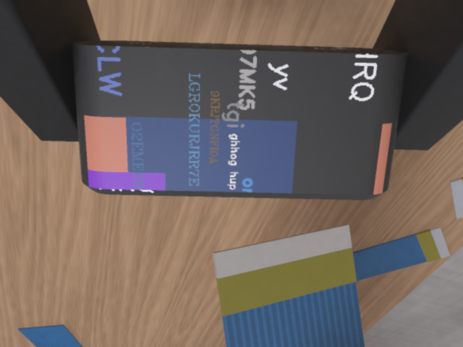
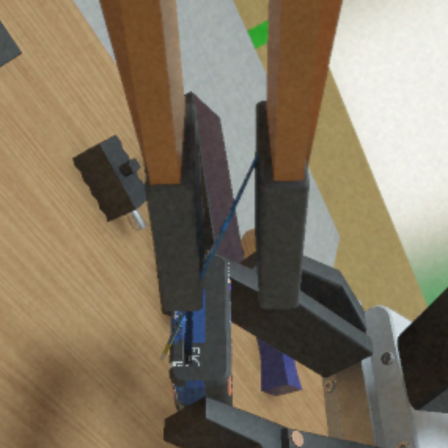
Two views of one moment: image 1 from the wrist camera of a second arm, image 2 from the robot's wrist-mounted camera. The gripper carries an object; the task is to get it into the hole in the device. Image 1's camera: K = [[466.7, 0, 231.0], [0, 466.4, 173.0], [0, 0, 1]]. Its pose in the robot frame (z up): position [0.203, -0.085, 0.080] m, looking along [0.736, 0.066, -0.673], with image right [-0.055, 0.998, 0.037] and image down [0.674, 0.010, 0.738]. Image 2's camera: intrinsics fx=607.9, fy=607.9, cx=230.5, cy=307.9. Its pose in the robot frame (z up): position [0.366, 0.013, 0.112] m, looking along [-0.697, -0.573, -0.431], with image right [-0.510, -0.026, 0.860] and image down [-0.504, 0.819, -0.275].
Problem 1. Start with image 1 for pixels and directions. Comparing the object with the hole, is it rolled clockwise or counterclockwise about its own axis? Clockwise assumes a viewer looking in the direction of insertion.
clockwise
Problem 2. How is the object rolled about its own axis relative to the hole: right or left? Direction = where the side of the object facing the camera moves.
right
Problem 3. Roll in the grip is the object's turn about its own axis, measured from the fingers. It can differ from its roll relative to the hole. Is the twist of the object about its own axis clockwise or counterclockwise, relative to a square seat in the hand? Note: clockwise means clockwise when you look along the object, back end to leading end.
clockwise
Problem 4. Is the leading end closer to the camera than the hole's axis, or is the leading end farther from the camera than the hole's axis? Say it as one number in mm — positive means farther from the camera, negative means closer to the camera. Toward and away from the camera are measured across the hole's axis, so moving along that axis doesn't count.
1.5
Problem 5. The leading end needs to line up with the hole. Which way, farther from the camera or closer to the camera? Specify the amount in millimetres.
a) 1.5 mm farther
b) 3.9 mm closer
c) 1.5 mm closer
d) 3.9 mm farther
c
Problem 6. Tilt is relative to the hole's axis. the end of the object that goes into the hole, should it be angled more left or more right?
right
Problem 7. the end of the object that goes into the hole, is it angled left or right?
left
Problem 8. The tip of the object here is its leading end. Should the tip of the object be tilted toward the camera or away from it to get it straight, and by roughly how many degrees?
Toward the camera, 15°
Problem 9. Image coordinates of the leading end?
(283, 238)
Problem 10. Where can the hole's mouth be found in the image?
(253, 175)
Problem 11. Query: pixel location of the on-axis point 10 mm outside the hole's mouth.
(250, 233)
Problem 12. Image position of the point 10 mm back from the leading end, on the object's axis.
(292, 297)
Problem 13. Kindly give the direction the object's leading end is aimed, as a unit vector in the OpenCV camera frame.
[-0.14, -0.99, -0.03]
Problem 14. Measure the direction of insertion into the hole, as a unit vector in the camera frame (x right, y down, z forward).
[0.03, -0.95, -0.31]
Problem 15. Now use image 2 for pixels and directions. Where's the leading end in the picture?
(180, 317)
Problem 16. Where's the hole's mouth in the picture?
(188, 322)
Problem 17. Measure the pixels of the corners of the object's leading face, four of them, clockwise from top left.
(197, 277), (200, 278), (163, 360), (159, 358)
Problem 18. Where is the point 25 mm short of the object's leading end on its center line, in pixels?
(203, 269)
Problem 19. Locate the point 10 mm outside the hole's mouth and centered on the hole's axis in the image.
(185, 301)
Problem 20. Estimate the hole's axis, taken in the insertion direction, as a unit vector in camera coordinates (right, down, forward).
[0.02, 0.57, 0.82]
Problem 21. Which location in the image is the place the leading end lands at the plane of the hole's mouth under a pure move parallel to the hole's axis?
(184, 341)
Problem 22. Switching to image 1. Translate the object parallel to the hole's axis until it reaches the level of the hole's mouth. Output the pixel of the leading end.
(288, 174)
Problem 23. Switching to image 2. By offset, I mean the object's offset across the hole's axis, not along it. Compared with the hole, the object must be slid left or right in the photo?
Right
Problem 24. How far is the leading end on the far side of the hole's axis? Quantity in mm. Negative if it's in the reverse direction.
-5.5
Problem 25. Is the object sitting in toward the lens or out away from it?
in
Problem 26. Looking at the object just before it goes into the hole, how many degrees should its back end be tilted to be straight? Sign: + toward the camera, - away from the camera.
-12°
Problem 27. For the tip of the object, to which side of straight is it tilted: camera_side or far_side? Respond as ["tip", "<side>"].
["tip", "far_side"]
